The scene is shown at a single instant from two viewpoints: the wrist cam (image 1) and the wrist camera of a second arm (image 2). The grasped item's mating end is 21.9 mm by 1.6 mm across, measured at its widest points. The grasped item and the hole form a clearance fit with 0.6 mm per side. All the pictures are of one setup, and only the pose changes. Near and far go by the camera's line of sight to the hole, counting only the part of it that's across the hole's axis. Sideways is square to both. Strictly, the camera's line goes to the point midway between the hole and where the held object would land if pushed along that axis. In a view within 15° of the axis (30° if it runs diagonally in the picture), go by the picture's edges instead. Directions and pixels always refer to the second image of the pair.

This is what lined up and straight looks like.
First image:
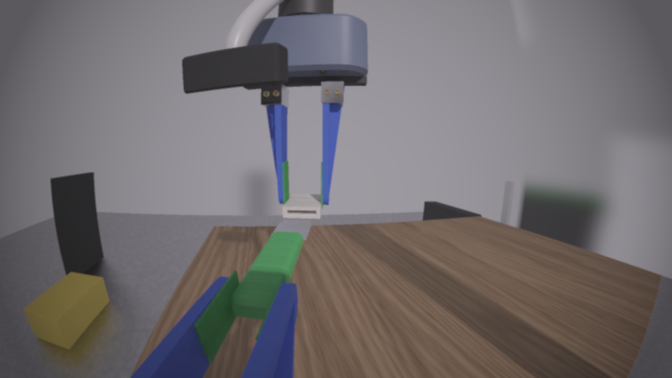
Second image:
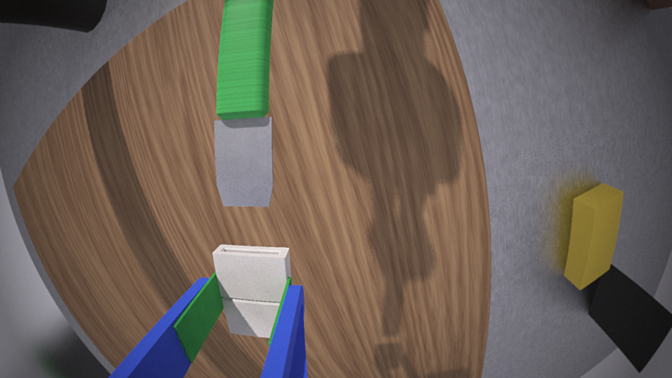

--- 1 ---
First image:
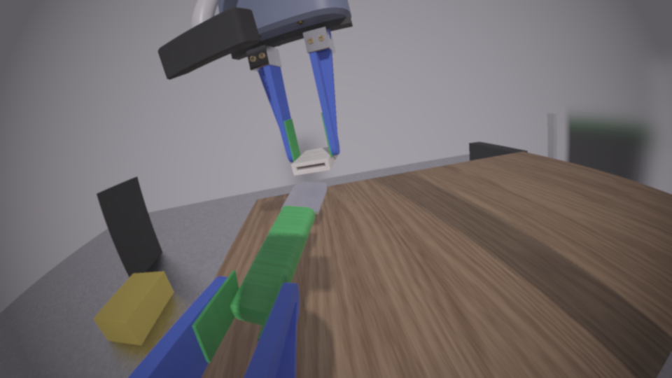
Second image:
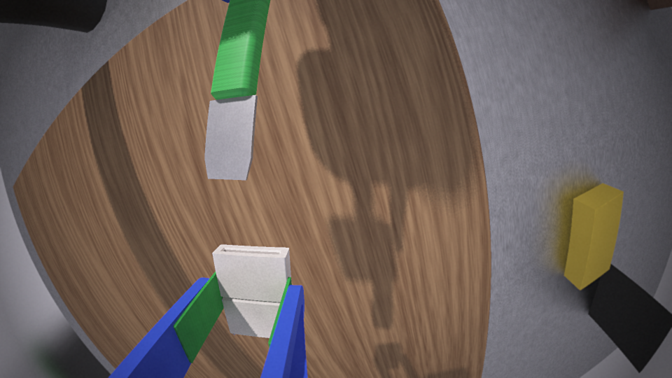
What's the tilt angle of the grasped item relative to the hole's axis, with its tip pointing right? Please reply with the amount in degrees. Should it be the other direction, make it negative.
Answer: -5
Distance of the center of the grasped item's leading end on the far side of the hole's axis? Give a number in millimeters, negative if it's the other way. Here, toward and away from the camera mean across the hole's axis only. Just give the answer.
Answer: +6.1
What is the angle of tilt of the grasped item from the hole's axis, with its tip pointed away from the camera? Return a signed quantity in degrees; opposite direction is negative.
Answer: -7
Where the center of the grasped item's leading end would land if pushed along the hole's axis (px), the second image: [233, 246]
